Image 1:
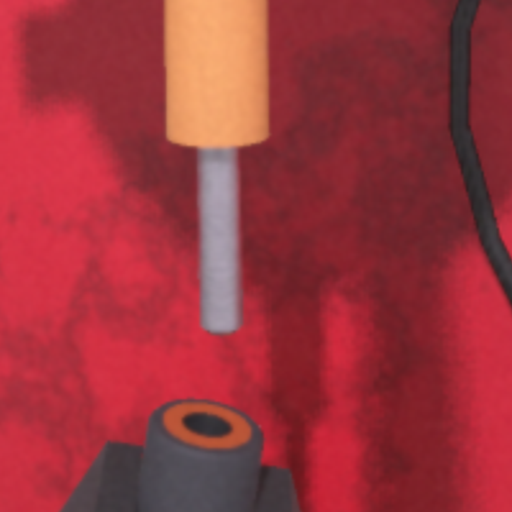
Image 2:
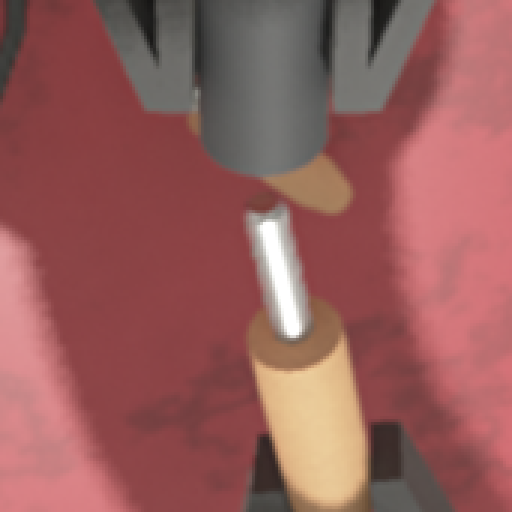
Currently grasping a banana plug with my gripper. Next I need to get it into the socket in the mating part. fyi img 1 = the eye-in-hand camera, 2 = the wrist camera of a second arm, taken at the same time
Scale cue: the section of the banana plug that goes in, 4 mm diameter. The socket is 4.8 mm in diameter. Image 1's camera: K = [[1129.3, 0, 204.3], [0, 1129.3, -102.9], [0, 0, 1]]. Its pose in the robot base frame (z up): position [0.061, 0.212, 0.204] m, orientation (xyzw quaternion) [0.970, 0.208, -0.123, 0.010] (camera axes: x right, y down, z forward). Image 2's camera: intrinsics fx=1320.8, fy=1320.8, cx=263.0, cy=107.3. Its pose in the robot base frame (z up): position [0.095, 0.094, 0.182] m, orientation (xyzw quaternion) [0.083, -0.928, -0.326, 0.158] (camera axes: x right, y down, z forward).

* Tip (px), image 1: (221, 330)
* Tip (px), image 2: (263, 203)
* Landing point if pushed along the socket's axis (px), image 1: (207, 421)
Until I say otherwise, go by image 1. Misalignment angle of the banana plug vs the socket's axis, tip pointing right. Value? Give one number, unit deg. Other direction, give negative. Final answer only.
9.8
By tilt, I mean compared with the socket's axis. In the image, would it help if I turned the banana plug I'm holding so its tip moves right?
No
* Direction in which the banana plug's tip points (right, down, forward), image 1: [0.02, 1.00, 0.01]
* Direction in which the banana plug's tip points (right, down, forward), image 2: [-0.17, -0.75, -0.64]
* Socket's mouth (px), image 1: (207, 425)
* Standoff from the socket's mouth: 0.86 cm
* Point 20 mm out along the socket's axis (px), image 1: (240, 210)
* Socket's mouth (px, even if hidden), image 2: (263, 135)
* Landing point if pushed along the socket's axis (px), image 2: (263, 130)
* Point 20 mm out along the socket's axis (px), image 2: (263, 296)
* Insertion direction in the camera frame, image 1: [-0.15, 0.99, 0.02]
